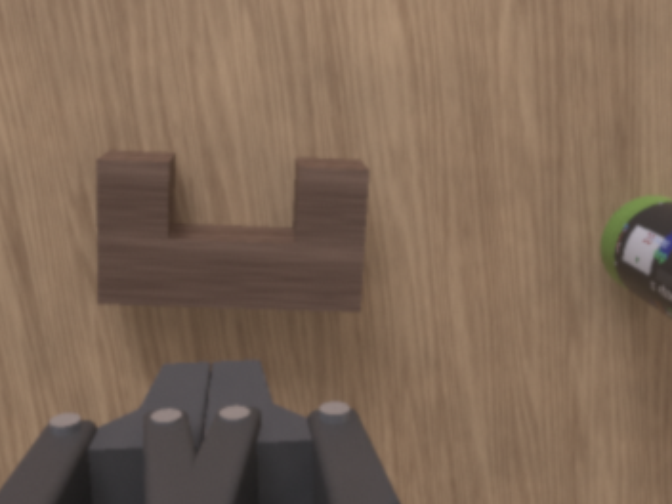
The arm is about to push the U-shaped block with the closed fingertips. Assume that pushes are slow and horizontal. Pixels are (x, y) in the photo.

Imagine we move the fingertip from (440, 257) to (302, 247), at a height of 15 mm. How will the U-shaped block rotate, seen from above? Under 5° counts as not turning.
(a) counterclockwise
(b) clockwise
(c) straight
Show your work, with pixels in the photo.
In the photo, it goes mostly left.
The center of mass is at (232, 240).
The push's line passes through the center of mass.
Pushing left, through the center of mass, slides it with almost no turn.
Answer: c
